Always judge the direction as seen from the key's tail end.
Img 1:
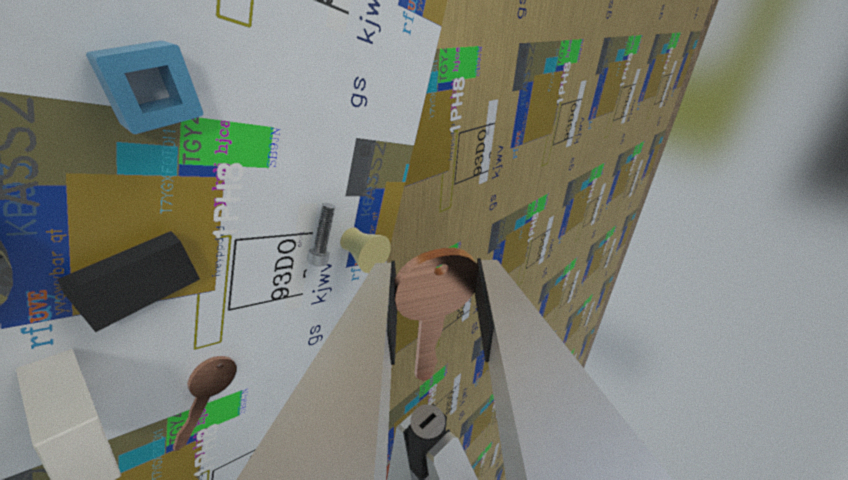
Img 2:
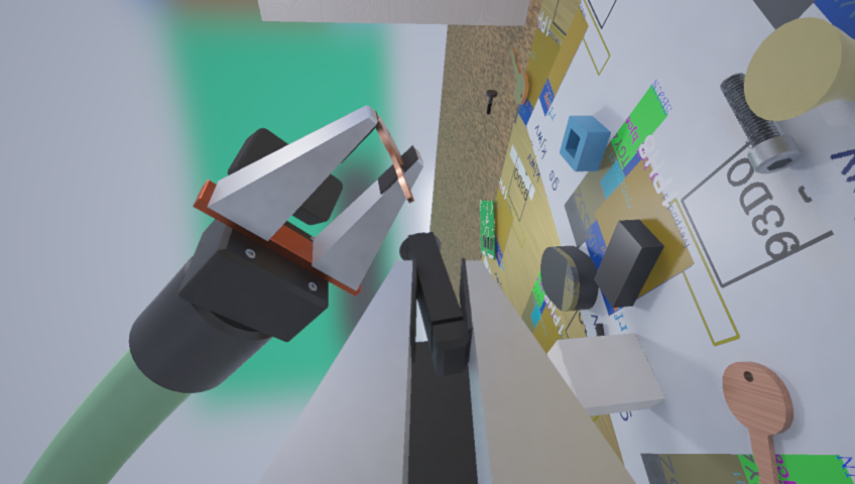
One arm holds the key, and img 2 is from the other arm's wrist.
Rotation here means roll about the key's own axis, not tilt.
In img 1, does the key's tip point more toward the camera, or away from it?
away
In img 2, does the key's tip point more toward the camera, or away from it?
toward
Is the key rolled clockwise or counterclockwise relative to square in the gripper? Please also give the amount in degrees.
18° counterclockwise
